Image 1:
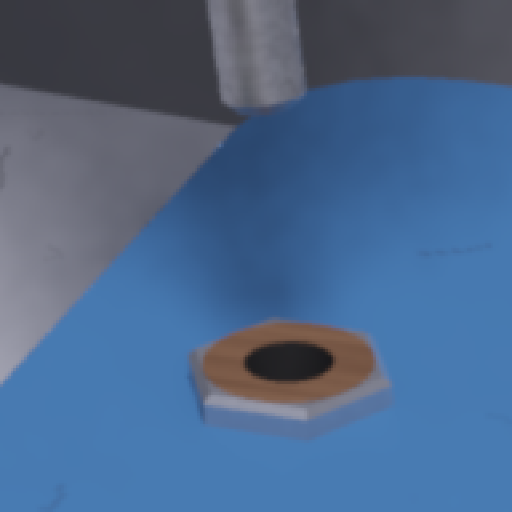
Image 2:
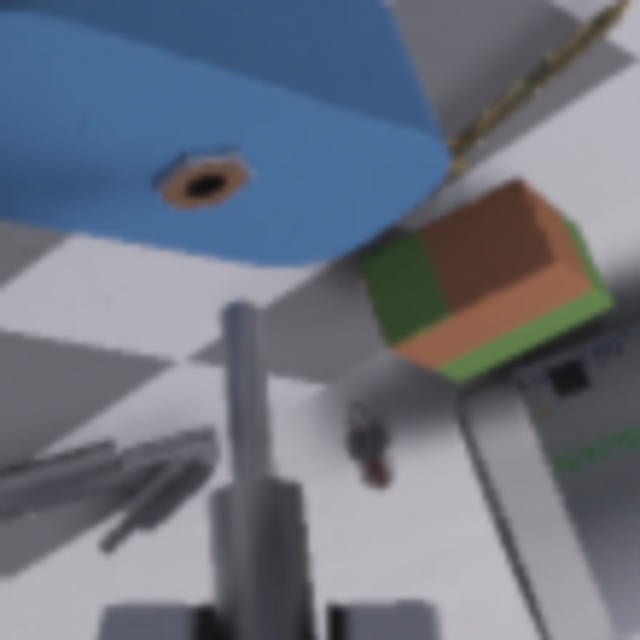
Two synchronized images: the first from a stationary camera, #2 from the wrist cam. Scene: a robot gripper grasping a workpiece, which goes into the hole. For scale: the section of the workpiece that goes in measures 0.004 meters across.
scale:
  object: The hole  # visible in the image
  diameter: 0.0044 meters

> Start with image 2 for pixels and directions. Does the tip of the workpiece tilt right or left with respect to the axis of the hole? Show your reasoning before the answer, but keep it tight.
Tip at [239, 306]
30 mm back along its center line: [266, 633]
If it were straight, that would be at [330, 618]
The difference has a component of 66.0 px left
At about 11.95 px/mm, that's 66.0 / 11.95 = 5.5 mm
Its rear end leans asin(5.5 / 30) = 11° that way, so its tip points right
=> right
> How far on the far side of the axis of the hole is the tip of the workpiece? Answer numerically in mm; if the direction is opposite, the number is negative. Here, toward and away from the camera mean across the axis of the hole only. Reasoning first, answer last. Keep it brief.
Image 2: tip at [239, 306], hole at [205, 186]
Image 1: tip at [265, 106], hole at [288, 362]
Let g be the gap along the axis, d the offset away from image 2's camera, and s the offset to the right in image 2
s ≈ -0.1 mm
In image 2 it looks 12.0 mm out along the axis: 0.87 g + 0.49 d = 12.0
In image 1 it looks -0.5 mm across the axis (right is positive): -0.89 d + 0.46 s = -0.5
Solving: g = 13.5 mm, d = 0.5 mm
=> 0.5
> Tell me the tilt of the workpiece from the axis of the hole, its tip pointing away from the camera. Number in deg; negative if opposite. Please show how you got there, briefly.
If it were straight, the workpiece would be seen about 66° from end-on
It's seen about 67° from end-on
Its rear end leans 67 - 66 = 1° farther from the camera, so its tip points closer to the camera
=> -1
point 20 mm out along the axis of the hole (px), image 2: [258, 365]
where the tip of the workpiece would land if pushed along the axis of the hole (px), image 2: [204, 188]
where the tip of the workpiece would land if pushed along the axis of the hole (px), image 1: [277, 364]
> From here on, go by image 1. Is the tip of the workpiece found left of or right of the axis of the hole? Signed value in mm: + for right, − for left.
-0.5
